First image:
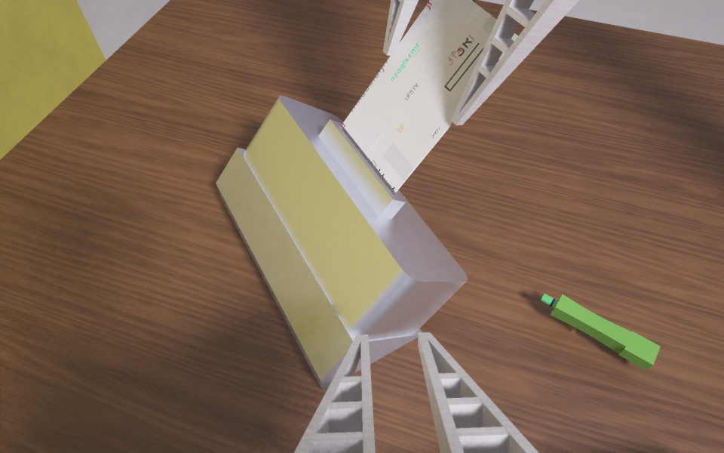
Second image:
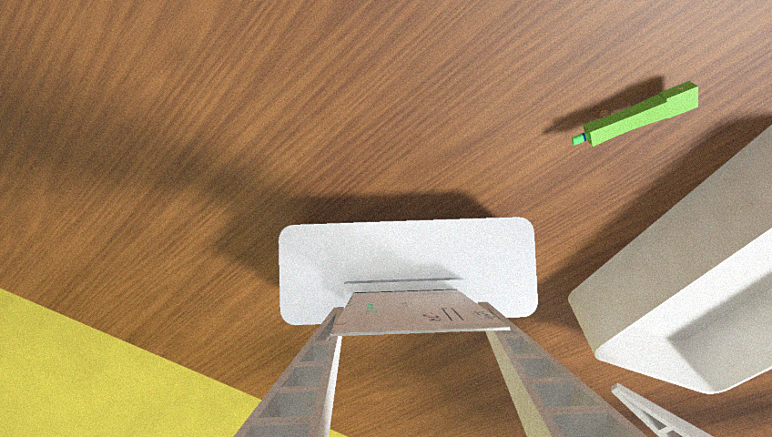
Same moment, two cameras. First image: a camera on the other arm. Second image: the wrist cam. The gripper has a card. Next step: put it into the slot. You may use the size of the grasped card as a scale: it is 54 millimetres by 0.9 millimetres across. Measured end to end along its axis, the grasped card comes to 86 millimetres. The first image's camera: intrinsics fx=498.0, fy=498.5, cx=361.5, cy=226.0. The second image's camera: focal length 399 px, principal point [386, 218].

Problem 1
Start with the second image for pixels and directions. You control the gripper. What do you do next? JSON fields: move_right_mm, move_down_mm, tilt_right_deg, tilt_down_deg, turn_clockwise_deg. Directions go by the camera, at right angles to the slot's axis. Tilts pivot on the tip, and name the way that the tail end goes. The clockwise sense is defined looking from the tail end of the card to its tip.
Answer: {"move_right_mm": 0.0, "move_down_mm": 0.0, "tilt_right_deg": 0, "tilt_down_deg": 0, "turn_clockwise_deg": 0}
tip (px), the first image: [367, 156]
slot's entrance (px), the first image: [366, 158]
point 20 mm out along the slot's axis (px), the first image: [389, 128]
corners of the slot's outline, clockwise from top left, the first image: [340, 127], [342, 128], [394, 193], [392, 192]
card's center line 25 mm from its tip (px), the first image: [397, 117]
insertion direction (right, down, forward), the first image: [-0.58, 0.71, 0.41]
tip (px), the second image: [405, 292]
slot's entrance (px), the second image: [405, 292]
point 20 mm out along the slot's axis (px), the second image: [407, 297]
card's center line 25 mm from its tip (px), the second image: [408, 299]
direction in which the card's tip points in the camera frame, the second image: [0.00, 0.05, 1.00]
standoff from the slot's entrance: 1.3 mm
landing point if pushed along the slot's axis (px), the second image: [405, 292]
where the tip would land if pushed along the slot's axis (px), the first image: [366, 158]
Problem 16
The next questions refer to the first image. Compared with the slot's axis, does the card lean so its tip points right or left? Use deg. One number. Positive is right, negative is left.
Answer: 0
